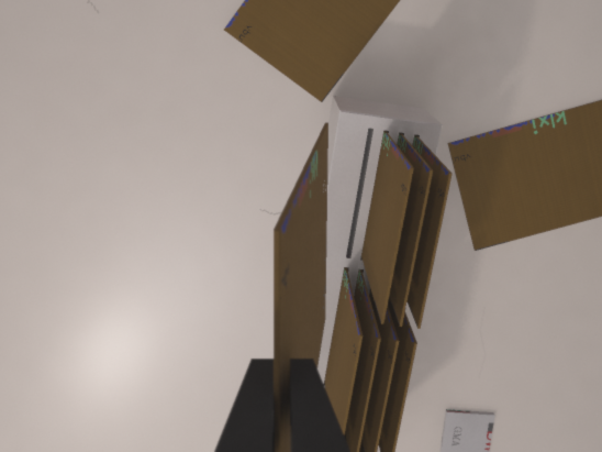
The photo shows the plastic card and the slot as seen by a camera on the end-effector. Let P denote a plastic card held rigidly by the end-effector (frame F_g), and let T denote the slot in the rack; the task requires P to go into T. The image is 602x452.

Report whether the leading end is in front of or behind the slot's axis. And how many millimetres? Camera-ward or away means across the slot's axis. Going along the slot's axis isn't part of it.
in front, 24.2 mm
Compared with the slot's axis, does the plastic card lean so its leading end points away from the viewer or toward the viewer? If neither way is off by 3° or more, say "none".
away
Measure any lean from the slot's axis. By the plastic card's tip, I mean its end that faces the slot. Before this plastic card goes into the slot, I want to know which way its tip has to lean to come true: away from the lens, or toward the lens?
Toward the lens
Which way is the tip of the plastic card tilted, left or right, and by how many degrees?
Right, 7 degrees
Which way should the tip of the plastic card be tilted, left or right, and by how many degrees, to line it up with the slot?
Left, 7 degrees
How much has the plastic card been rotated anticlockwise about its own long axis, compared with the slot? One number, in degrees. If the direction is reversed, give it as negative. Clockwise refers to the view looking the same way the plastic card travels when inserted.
8
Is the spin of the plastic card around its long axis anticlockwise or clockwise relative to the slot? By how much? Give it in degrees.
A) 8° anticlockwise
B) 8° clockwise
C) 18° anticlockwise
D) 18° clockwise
A
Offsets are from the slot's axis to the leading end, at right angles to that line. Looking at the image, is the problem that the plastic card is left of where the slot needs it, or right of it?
It's left of it.
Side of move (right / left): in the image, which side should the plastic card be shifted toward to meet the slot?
Right
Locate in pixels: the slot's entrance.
[359, 194]
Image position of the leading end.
[325, 222]
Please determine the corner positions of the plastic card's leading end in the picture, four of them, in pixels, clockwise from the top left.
[325, 127], [328, 127], [325, 313], [322, 313]
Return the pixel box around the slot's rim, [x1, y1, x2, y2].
[345, 128, 373, 258]
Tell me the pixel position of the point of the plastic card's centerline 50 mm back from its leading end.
[305, 306]
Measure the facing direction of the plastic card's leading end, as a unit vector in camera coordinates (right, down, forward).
[0.14, -0.15, 0.98]
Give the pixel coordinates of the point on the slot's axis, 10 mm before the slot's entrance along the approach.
[362, 202]
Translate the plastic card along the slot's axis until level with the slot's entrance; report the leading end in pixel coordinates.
[311, 147]
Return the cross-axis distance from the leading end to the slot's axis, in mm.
27.5 mm
